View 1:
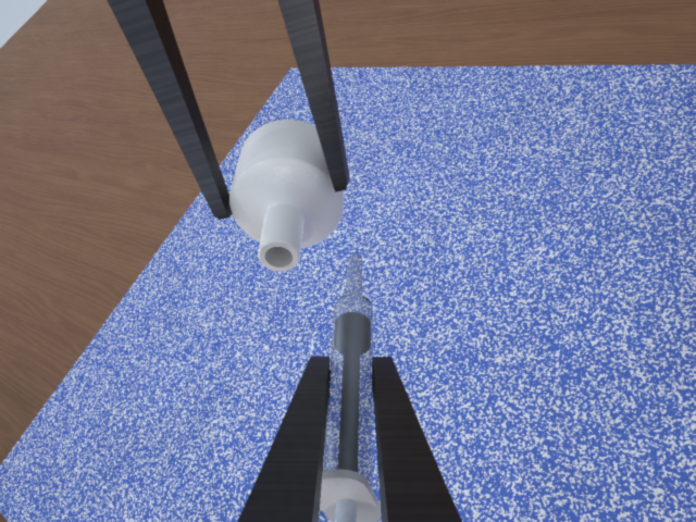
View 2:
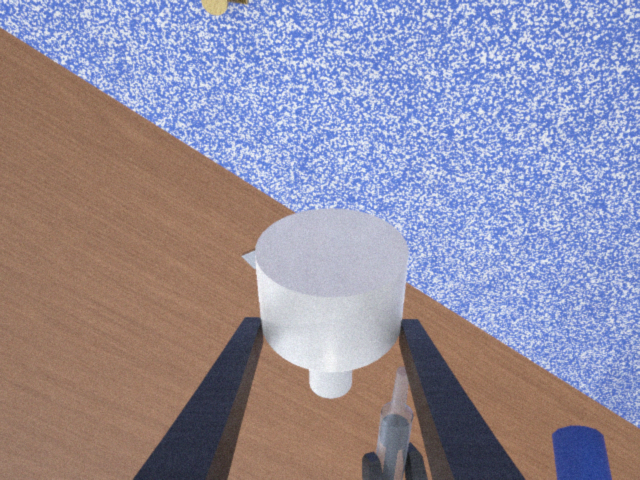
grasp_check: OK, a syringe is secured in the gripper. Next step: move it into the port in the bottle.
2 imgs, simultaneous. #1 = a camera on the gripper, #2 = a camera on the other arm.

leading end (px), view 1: (355, 258)
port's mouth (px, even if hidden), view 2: (330, 382)
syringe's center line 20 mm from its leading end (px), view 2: (396, 419)
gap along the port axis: 0.0009 m
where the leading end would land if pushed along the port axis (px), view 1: (355, 255)
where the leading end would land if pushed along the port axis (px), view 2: (403, 368)
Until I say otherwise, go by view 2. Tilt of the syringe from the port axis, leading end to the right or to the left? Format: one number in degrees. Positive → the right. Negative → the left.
1
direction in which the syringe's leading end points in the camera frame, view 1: [0.03, -0.67, 0.74]
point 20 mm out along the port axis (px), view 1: (270, 313)
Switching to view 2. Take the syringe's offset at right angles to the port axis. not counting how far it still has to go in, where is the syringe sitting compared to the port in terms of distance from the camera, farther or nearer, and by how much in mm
farther, 6.9 mm
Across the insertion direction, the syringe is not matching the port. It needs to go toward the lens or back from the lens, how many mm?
Toward the lens, 6.9 mm.
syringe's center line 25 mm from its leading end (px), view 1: (352, 330)
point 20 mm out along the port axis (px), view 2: (330, 430)
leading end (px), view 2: (403, 371)
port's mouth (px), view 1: (278, 257)
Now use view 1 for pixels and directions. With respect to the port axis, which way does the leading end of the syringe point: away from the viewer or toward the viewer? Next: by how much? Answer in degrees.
0°
